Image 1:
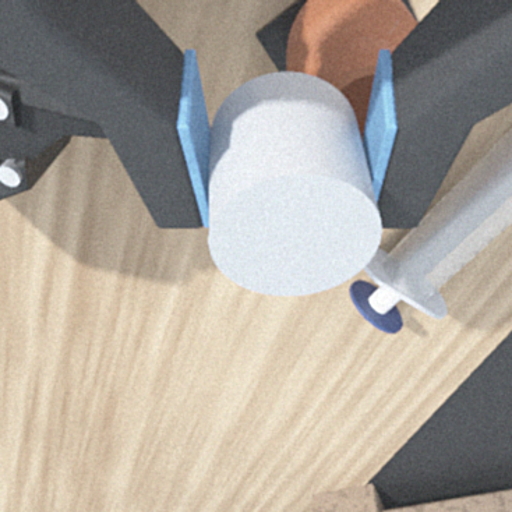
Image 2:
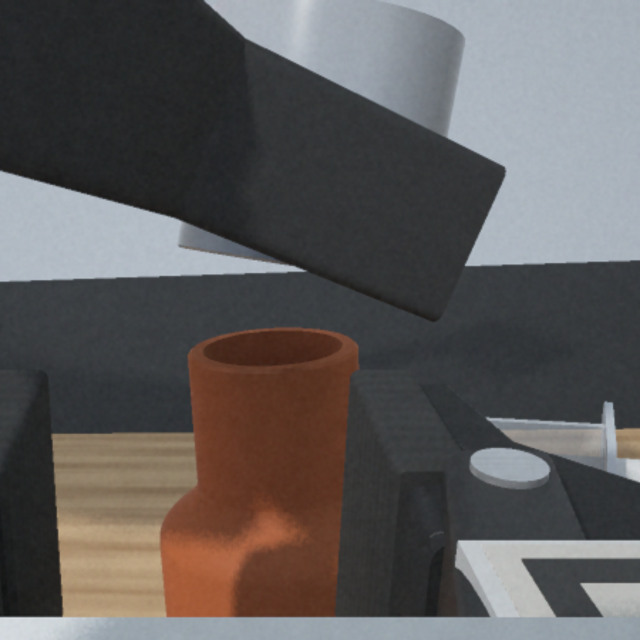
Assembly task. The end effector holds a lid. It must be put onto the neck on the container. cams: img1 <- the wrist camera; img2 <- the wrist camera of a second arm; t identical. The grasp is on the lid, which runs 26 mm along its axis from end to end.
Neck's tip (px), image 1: (371, 123)
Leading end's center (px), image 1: (283, 142)
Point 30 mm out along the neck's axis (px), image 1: (392, 189)
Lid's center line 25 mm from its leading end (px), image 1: (294, 236)
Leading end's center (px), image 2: (297, 264)
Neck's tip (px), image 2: (272, 347)
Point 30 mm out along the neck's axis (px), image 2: (261, 127)
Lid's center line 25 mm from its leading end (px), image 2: (333, 43)
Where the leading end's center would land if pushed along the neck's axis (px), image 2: (301, 383)
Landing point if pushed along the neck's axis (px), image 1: (284, 114)
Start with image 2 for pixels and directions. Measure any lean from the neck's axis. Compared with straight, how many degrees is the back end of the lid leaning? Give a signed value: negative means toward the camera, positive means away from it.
+8°
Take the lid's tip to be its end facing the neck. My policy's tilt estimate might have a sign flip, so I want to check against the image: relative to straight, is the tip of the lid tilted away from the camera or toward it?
The tip is tilted toward the camera.
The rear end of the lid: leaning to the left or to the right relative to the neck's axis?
Right
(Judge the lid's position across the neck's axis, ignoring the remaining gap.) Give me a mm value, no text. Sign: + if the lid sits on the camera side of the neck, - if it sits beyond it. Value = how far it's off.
19
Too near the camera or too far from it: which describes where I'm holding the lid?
Too near the camera.
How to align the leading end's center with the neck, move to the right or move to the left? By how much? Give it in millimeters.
Left, 4 mm
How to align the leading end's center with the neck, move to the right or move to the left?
Left
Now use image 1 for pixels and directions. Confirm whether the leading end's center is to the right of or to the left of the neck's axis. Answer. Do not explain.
Left
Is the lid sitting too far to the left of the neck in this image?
Yes
